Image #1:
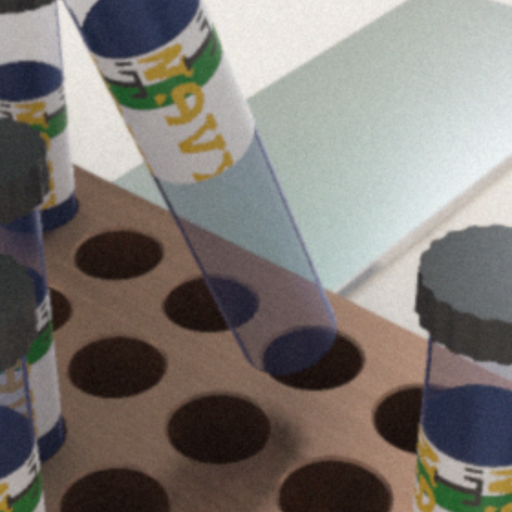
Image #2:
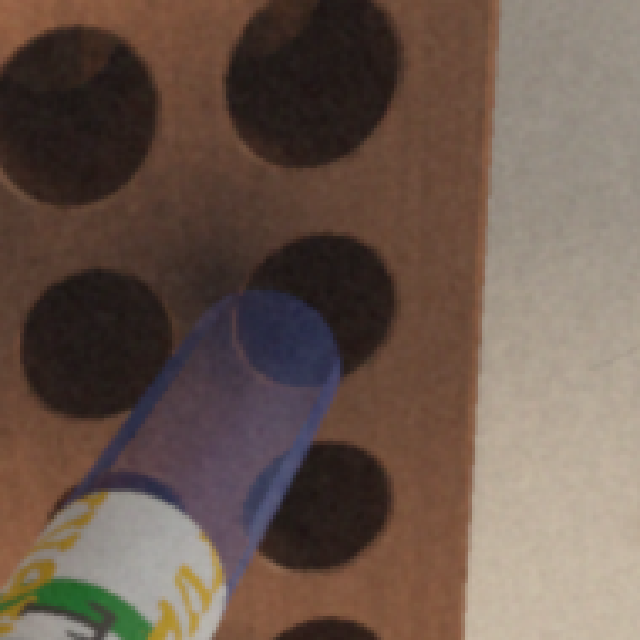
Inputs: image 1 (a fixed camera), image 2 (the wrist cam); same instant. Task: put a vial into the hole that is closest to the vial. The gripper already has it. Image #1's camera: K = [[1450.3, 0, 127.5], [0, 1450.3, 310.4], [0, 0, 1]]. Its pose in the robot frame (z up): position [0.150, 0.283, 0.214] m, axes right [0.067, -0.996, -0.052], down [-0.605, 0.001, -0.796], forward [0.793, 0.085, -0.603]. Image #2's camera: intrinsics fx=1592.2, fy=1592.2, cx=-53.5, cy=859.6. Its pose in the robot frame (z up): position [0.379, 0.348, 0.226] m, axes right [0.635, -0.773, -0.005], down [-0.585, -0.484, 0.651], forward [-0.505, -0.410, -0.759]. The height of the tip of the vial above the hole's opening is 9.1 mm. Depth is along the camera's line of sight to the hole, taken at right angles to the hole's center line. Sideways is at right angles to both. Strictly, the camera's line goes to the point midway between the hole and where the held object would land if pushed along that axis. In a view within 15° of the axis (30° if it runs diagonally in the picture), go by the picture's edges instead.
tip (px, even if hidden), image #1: [289, 336]
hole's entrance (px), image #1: [312, 357]
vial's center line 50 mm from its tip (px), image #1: [196, 136]
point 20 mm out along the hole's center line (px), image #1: [315, 265]
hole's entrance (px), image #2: [315, 315]
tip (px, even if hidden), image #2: [263, 364]
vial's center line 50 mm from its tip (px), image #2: [125, 586]
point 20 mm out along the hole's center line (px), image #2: [349, 391]
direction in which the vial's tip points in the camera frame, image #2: [0.38, -0.60, 0.70]
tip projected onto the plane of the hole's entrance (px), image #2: [251, 330]
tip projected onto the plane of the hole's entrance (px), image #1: [288, 378]
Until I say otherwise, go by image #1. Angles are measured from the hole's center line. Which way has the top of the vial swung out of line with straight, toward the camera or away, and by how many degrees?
Toward the camera, 15°
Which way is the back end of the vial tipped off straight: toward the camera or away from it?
The back end is tipped toward the camera.
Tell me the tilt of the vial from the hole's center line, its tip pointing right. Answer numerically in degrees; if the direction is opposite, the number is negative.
+16
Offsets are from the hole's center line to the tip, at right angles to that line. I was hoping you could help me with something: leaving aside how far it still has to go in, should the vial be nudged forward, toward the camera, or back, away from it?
back
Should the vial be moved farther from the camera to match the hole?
Yes
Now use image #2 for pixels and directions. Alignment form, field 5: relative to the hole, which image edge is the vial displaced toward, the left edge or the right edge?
Left edge
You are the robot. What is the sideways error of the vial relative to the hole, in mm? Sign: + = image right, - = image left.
-7.0 mm
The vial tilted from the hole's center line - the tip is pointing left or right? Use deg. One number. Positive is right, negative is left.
+19
